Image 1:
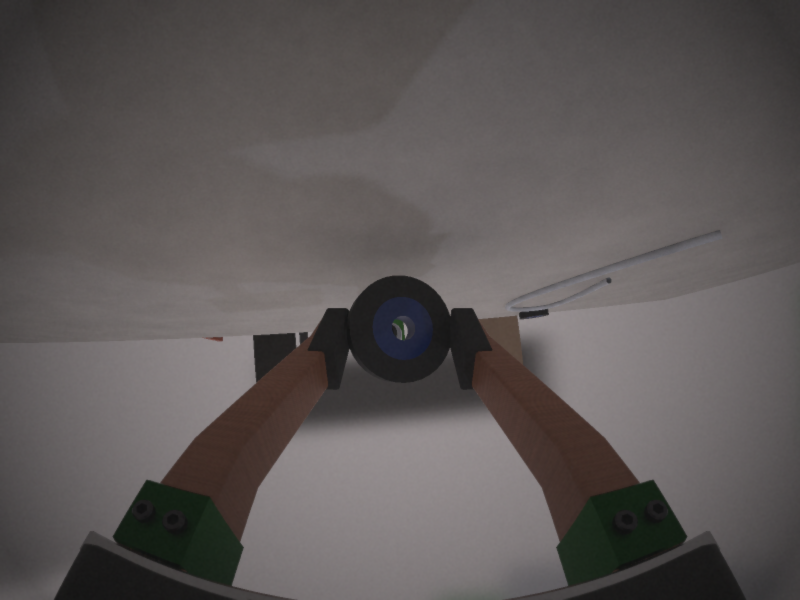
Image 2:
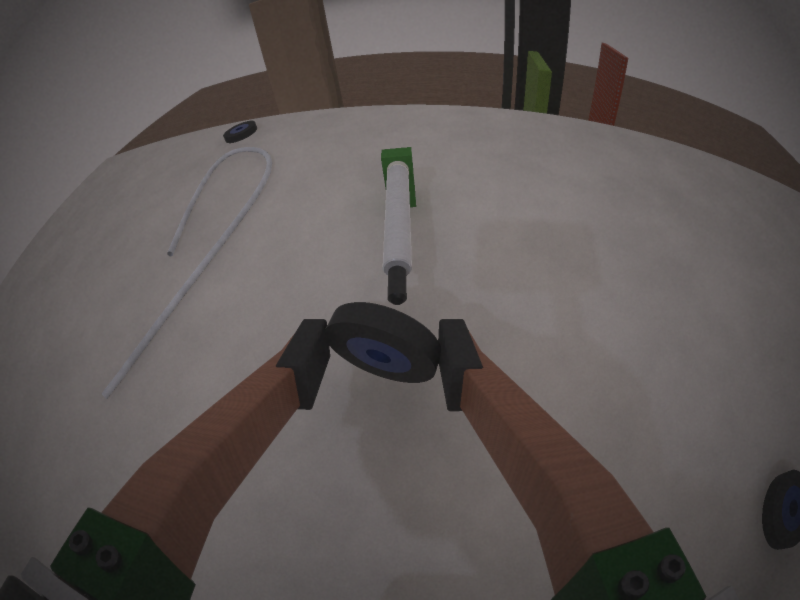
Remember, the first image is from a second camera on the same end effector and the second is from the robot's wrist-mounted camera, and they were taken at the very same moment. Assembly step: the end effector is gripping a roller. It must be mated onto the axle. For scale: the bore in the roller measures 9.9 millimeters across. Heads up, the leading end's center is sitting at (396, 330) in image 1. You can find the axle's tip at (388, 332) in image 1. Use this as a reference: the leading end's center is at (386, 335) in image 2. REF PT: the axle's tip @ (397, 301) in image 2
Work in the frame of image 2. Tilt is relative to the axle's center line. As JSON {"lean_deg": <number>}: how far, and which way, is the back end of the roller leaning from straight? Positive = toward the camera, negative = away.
{"lean_deg": -4}

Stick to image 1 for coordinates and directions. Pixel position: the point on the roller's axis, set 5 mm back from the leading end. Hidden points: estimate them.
(400, 329)

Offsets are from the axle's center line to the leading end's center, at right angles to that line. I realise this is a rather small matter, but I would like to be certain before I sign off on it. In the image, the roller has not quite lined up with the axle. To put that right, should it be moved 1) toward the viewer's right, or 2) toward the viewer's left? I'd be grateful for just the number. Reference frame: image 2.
1

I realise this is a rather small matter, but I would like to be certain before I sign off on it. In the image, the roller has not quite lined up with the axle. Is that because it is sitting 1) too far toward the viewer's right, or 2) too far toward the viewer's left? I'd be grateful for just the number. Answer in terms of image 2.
2

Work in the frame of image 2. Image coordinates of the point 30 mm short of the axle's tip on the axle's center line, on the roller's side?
(396, 368)

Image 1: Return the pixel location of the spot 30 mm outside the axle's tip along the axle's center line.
(386, 326)

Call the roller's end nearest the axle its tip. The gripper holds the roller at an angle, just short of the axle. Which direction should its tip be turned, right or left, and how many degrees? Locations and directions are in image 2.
Left, 19 degrees

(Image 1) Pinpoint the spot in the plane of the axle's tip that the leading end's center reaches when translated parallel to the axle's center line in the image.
(396, 333)

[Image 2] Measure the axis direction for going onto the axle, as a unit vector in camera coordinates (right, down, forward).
[0.00, -0.80, 0.60]

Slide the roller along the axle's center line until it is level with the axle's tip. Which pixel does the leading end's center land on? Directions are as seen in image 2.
(387, 300)

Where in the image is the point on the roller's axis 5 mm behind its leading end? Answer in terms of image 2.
(382, 346)
